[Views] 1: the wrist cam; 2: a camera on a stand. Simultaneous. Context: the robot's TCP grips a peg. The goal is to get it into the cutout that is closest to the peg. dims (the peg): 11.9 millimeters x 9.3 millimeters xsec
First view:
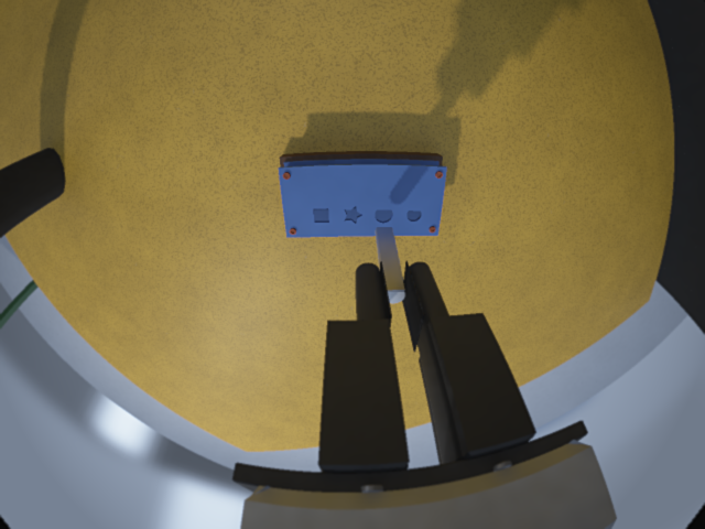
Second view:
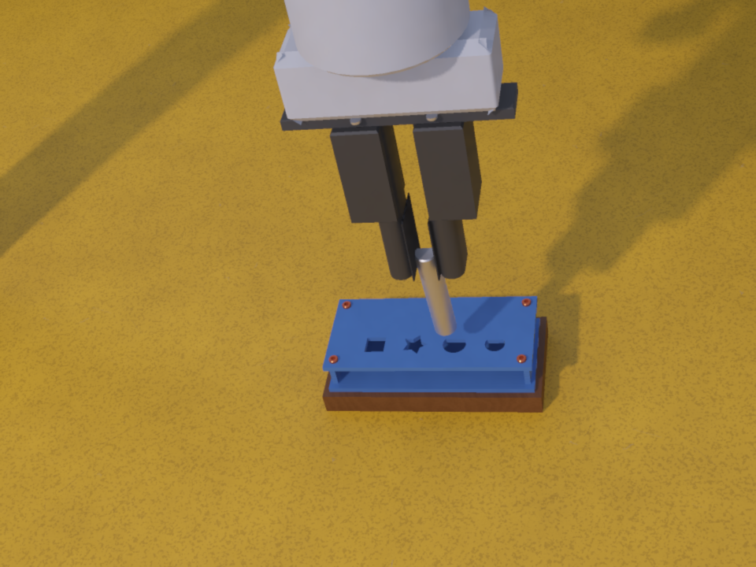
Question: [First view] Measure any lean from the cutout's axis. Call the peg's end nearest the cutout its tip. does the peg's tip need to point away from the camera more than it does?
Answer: yes
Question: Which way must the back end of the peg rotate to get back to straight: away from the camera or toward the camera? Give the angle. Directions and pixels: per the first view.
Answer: Toward the camera, 4.2°
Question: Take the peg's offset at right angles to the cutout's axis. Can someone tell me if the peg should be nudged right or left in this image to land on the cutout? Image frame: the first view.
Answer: It should be nudged right.
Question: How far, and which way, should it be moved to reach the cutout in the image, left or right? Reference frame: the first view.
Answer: 2.9 mm right
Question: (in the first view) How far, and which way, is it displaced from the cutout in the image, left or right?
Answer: 2.9 mm left
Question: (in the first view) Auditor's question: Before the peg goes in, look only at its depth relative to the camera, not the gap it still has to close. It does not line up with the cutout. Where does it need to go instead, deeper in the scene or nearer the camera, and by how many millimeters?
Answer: Nearer the camera, 3.5 mm
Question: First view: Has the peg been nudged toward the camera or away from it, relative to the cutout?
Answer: Away from it
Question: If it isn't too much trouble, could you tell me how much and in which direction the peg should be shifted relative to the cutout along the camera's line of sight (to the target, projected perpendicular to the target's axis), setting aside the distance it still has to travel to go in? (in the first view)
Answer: 3.5 mm toward the camera
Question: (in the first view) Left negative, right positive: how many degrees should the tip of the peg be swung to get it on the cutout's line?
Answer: -2.9°
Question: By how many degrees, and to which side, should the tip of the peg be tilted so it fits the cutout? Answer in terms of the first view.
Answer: 2.9° to the left
